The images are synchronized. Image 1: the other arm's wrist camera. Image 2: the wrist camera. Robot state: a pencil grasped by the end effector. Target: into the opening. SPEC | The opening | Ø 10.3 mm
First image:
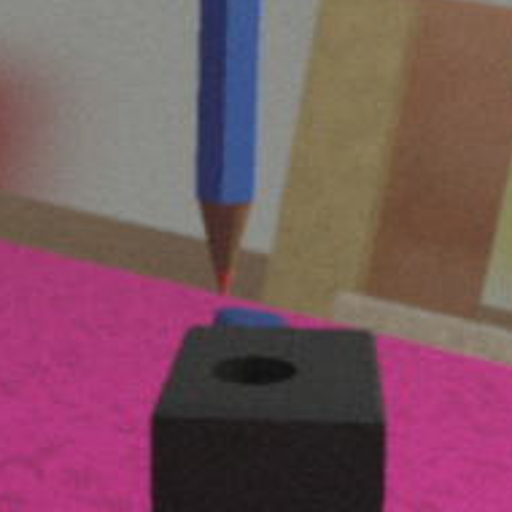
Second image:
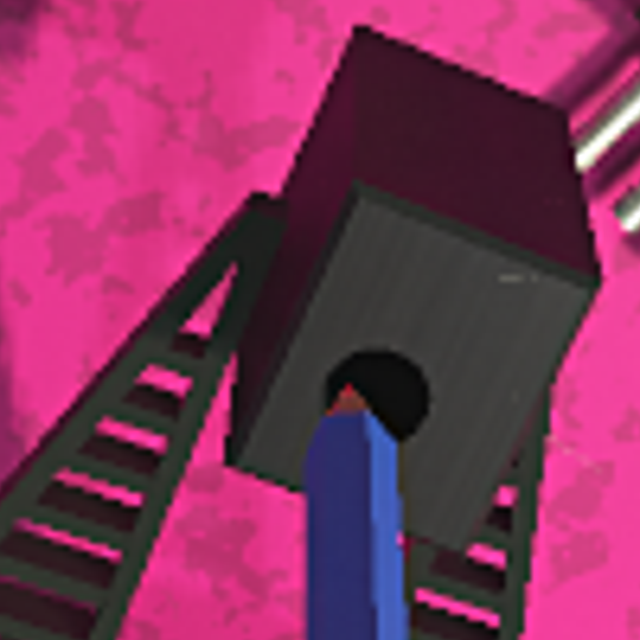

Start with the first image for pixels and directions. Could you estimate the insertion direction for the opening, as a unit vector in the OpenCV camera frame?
[-0.01, 0.98, 0.17]

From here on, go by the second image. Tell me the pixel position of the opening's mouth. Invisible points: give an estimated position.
(376, 398)

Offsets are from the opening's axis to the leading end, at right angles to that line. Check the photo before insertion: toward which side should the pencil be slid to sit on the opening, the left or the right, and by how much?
The right, 2.5 mm

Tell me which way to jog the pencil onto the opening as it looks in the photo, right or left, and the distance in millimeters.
Right, 2.5 millimeters

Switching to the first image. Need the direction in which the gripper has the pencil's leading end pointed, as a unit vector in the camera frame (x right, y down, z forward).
[-0.03, 0.98, 0.19]

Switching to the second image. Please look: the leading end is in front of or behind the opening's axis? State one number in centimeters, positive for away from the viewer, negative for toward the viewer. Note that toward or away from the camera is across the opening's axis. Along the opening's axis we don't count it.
-0.46

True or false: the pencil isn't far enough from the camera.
True

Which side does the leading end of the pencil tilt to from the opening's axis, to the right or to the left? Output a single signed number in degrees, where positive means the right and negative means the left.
-1

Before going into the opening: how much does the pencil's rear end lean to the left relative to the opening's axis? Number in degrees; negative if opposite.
-1

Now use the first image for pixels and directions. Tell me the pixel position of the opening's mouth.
(254, 370)

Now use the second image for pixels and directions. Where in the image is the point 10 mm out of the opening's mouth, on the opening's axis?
(376, 443)

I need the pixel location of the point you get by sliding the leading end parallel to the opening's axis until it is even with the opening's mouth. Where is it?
(349, 354)

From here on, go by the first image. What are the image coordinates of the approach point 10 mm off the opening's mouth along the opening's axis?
(255, 288)

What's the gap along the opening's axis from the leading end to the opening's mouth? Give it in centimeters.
0.83 cm

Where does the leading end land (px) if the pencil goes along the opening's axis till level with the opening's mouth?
(222, 360)

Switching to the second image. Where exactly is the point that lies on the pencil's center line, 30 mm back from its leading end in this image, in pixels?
(352, 547)

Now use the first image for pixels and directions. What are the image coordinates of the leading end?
(222, 294)

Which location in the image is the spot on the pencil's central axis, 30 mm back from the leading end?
(229, 43)

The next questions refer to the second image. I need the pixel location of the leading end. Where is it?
(349, 390)

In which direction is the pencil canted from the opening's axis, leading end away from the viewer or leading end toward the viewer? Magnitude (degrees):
toward, 1 deg
